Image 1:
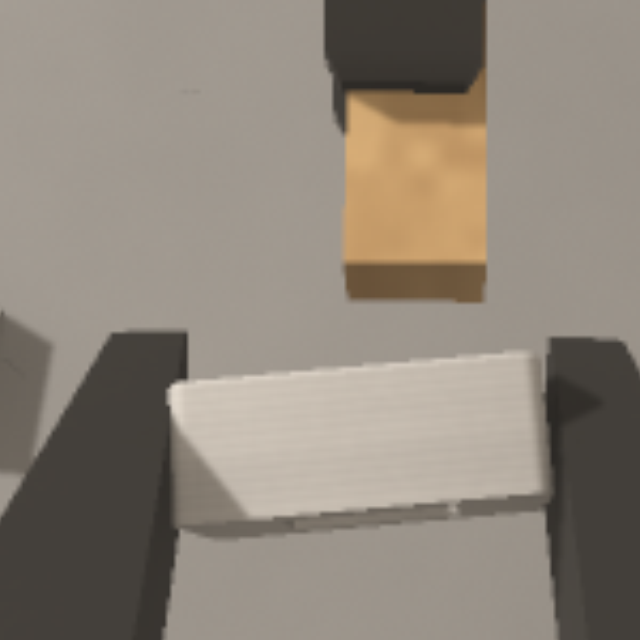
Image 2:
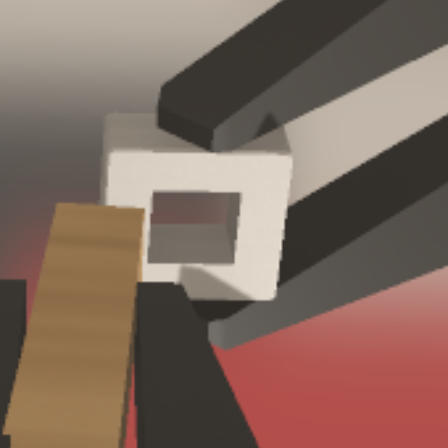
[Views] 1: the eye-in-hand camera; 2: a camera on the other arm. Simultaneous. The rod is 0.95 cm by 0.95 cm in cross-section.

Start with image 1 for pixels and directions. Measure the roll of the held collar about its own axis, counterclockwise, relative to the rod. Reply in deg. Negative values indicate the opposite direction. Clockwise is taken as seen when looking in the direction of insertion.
2

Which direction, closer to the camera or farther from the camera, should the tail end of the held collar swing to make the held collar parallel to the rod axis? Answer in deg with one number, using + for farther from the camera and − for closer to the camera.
-7

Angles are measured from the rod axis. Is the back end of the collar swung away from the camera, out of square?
Yes

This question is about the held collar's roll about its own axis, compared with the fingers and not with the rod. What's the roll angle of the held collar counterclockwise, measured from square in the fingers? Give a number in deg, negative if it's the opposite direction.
3

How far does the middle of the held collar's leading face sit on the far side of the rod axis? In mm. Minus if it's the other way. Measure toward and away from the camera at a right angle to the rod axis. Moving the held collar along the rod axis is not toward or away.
-10.1

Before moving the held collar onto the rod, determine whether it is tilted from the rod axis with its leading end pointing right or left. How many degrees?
left, 5°

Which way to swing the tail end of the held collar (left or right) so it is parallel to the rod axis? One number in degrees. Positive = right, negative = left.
-5

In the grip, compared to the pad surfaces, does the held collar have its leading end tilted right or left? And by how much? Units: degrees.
left, 5°
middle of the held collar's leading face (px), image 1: [363, 385]
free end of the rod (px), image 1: [415, 282]
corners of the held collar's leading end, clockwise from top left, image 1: [166, 382], [540, 349], [532, 388], [211, 417]
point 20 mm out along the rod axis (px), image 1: [411, 596]
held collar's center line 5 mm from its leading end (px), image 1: [369, 471]
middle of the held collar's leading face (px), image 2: [193, 228]
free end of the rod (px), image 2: [99, 243]
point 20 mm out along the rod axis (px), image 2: [114, 155]
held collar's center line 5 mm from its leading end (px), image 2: [189, 202]
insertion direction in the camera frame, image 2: [-0.08, 0.32, -0.94]
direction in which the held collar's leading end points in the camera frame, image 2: [0.04, 0.41, -0.91]
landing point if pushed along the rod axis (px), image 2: [192, 273]
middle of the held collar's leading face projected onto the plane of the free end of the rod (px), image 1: [367, 237]

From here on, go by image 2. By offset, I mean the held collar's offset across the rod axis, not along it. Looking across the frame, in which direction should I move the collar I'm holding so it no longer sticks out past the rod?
To the left.

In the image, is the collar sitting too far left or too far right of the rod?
Right
